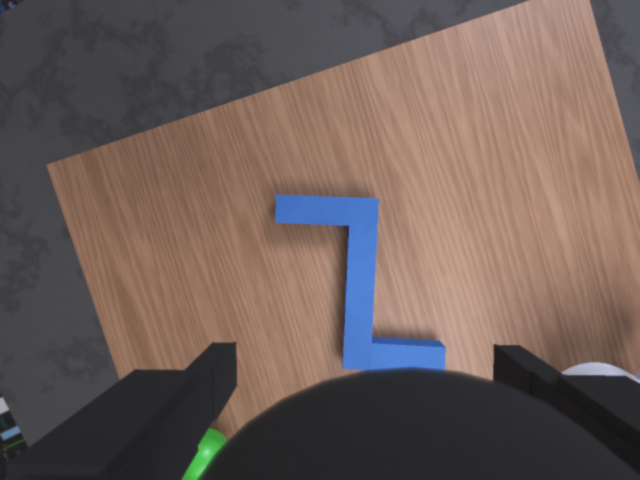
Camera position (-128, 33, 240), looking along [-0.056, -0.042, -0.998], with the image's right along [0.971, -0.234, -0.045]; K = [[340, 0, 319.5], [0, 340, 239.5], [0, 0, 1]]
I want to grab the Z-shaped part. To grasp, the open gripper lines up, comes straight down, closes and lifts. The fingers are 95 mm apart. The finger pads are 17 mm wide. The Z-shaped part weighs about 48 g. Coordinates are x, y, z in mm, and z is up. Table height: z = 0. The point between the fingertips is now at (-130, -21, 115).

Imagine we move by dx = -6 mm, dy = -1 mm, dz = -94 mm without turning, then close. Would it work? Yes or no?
No

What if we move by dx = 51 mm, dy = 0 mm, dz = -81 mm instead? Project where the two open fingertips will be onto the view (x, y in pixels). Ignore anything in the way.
(355, 290) and (515, 291)

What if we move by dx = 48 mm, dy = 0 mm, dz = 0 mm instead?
(360, 336) and (625, 338)
